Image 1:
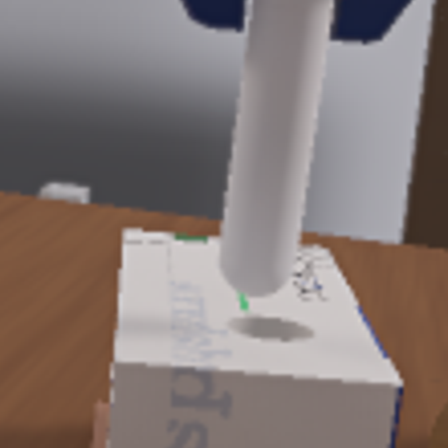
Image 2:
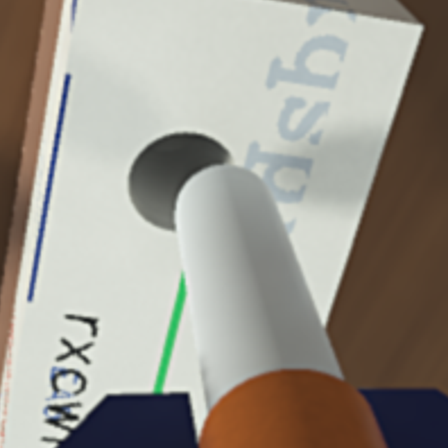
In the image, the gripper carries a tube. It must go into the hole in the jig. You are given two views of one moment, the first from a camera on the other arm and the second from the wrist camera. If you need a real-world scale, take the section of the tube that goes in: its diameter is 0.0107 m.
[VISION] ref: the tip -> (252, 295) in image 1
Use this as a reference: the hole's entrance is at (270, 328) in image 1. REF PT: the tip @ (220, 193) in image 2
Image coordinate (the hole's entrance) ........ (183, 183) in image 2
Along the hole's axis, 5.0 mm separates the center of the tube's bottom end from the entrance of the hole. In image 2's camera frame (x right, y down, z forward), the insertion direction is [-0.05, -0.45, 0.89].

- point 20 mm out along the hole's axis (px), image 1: (286, 188)
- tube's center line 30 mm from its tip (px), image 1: (281, 79)
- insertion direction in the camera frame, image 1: [-0.11, 0.96, 0.27]
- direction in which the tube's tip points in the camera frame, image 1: [-0.14, 0.95, 0.29]
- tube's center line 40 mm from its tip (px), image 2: (282, 424)
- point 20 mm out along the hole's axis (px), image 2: (203, 275)
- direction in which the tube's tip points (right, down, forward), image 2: [-0.03, -0.42, 0.91]
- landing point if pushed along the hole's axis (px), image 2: (214, 173)
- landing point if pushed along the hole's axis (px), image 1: (248, 329)

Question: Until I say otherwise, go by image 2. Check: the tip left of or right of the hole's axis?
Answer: right

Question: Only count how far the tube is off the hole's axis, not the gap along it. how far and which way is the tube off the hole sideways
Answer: 3.7 mm right

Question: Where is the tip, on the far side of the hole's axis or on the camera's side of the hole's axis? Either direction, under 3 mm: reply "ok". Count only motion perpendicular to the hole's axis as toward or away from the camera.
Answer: ok

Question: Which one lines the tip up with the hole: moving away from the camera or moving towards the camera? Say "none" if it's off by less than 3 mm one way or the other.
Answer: none

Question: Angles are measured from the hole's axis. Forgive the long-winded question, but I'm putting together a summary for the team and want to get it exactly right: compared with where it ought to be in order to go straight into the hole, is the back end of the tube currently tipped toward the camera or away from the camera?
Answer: Toward
